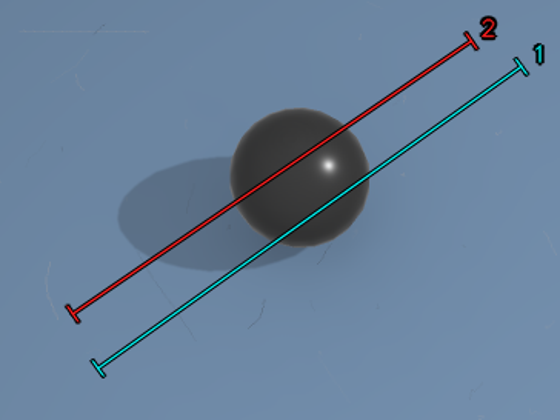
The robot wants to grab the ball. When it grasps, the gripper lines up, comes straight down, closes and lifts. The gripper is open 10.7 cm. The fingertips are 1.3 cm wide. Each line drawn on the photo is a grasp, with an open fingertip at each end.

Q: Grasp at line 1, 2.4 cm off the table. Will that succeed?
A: No.
